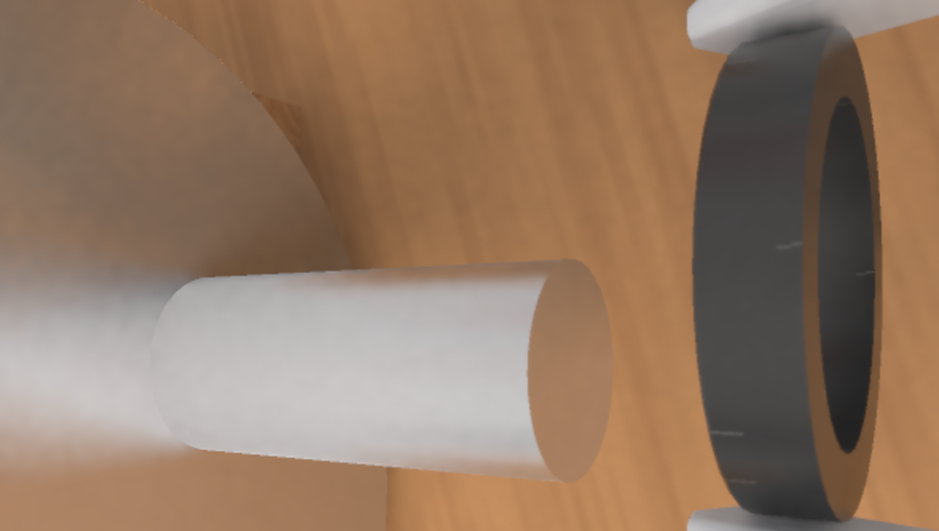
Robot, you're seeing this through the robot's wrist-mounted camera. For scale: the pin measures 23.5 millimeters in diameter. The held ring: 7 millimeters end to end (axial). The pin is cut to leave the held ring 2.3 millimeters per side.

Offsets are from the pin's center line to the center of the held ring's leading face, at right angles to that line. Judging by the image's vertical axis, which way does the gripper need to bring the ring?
Down

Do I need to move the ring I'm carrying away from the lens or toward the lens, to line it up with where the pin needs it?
I need to move it away from the lens.
